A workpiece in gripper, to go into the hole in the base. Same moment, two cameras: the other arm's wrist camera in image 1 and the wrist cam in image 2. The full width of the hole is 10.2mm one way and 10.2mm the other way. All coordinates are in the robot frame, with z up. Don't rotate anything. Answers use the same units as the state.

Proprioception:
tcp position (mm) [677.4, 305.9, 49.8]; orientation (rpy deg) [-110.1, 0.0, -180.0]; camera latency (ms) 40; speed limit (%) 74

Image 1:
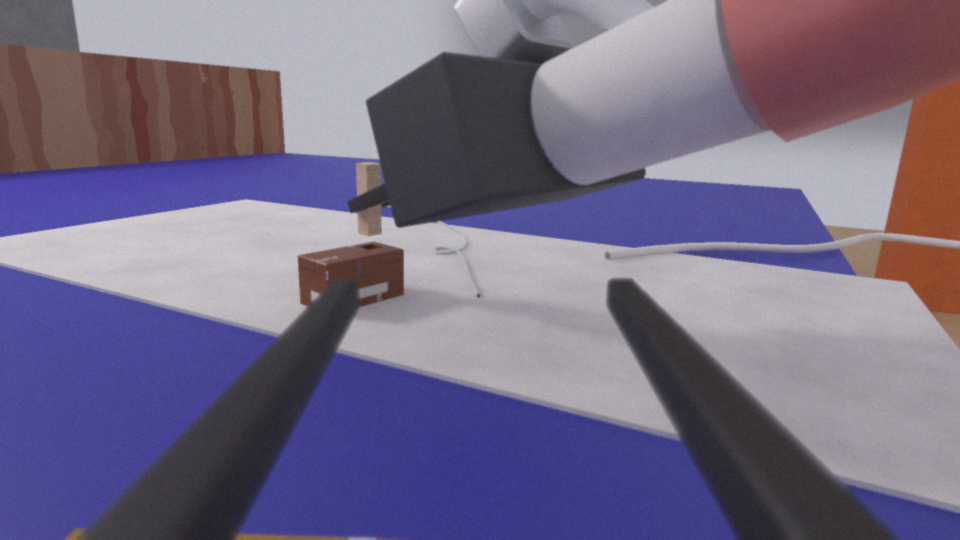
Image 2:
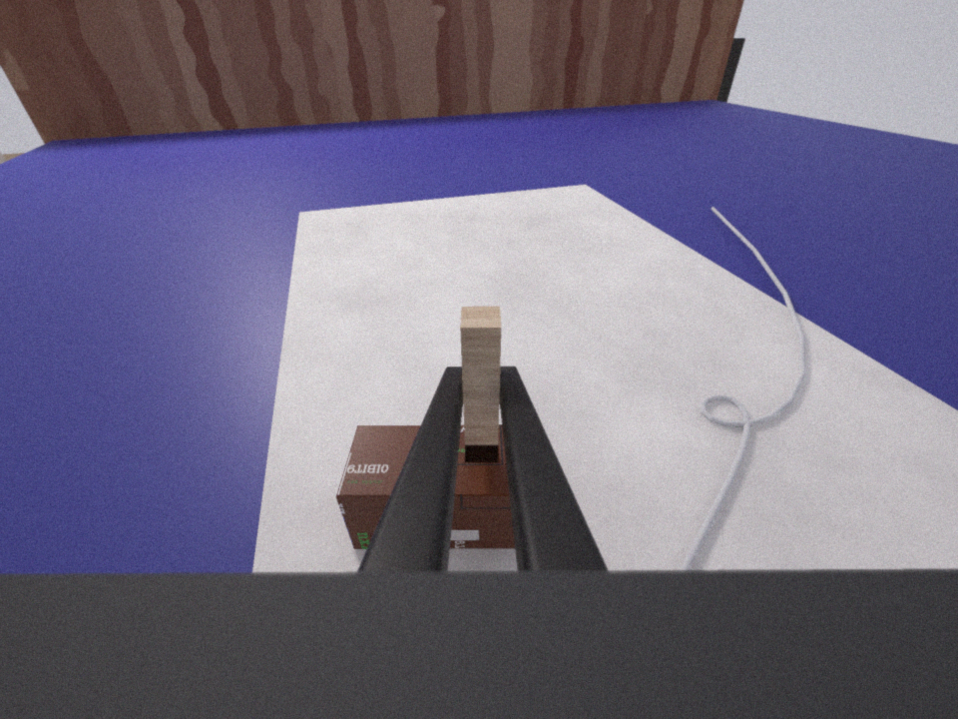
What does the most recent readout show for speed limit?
74%
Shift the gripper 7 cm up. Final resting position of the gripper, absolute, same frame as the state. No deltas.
[677.4, 305.9, 119.8]
